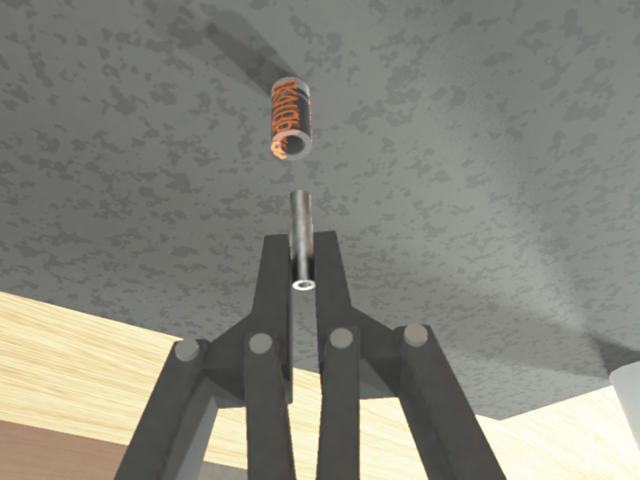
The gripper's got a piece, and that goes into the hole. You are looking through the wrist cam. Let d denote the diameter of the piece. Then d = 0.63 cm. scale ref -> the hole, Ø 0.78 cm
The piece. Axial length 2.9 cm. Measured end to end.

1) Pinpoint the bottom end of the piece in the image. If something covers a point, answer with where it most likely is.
(299, 196)
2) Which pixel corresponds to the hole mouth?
(291, 145)
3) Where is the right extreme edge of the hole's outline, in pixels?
(304, 145)
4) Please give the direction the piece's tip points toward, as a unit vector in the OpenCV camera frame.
[-0.06, -0.86, 0.50]
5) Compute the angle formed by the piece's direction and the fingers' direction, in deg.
16.9
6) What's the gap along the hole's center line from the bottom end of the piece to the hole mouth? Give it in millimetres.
18 mm
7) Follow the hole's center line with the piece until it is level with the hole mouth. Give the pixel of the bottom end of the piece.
(298, 153)
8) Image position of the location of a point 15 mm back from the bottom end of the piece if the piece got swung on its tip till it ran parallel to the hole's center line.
(300, 237)
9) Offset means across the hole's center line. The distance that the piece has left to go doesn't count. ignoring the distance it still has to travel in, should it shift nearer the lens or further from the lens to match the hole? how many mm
nearer the lens, 3 mm
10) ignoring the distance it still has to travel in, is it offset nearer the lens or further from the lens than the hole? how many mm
further from the lens, 3 mm
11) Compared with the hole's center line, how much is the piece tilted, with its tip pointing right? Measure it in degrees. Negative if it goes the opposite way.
-1.0
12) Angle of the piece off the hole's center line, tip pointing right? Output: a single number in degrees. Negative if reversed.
-1.0
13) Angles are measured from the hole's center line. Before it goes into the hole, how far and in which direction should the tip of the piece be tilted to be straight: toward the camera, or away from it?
6.4° away from the camera
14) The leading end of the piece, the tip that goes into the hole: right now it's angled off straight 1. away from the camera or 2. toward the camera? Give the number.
2
